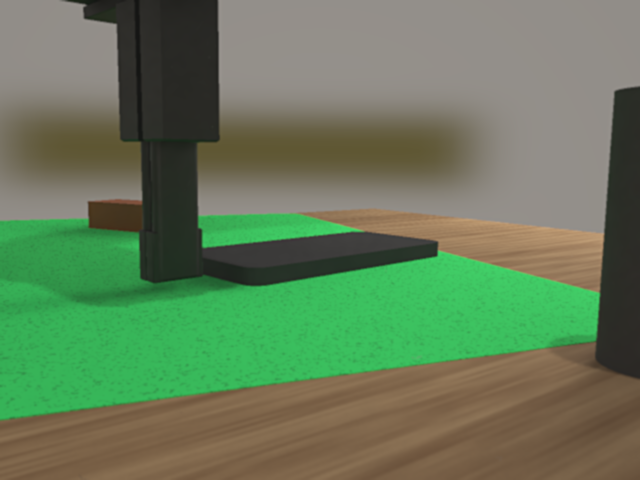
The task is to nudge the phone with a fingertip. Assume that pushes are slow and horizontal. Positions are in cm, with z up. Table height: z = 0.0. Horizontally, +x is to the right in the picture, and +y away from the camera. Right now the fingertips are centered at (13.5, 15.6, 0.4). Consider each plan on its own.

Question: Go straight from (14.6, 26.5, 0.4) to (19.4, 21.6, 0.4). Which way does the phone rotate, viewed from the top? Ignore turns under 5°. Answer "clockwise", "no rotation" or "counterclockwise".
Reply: counterclockwise

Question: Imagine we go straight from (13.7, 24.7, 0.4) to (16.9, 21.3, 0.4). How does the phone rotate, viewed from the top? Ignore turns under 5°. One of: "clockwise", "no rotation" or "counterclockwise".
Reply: counterclockwise

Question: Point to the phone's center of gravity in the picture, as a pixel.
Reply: (317, 253)

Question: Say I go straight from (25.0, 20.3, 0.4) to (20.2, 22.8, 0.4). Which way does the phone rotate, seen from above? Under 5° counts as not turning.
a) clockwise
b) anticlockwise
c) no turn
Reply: c

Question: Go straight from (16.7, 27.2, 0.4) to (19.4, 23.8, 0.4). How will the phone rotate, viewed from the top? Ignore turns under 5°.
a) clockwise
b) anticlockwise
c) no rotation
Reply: c

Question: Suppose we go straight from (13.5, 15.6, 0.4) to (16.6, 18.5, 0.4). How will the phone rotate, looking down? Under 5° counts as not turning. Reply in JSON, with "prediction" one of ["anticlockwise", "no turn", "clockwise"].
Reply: {"prediction": "no turn"}

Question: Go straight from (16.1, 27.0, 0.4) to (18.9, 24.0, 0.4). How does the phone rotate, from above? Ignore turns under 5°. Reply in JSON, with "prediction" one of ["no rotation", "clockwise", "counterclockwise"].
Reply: {"prediction": "no rotation"}

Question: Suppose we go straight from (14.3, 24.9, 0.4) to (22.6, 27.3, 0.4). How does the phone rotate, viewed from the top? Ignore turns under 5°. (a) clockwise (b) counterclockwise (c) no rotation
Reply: a

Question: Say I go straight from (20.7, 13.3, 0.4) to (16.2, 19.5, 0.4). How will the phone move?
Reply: It slides, and turns clockwise by about 25° (seen from above).

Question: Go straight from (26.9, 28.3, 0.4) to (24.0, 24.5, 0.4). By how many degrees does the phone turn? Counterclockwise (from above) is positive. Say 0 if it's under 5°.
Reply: -8
